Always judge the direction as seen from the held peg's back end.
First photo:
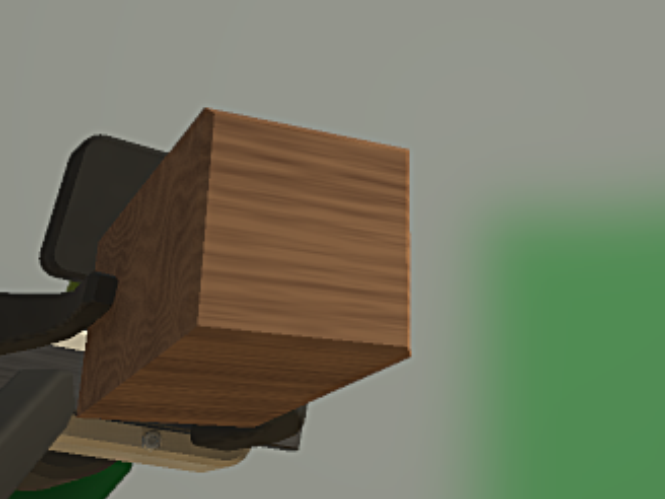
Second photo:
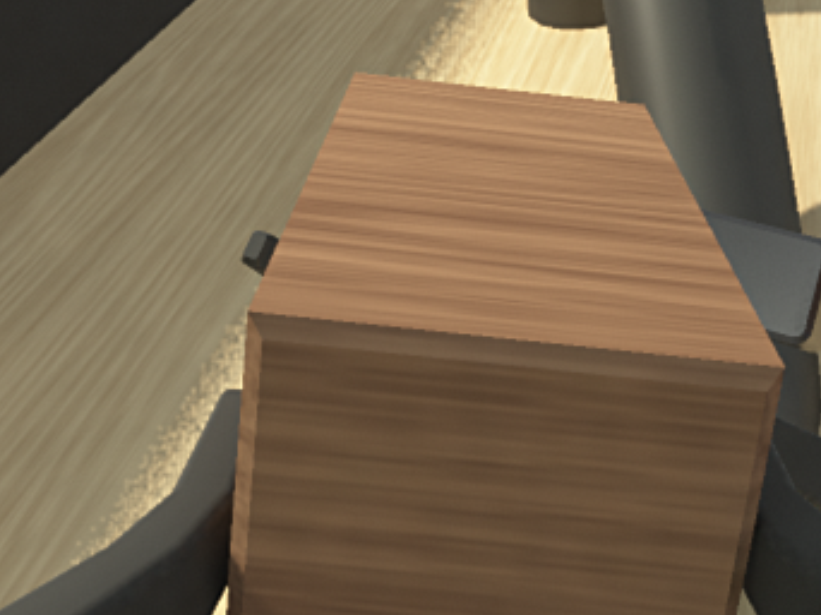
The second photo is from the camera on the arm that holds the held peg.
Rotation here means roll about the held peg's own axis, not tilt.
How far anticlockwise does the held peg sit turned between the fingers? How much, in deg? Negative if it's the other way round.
-7
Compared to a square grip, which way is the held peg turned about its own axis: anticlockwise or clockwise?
Clockwise
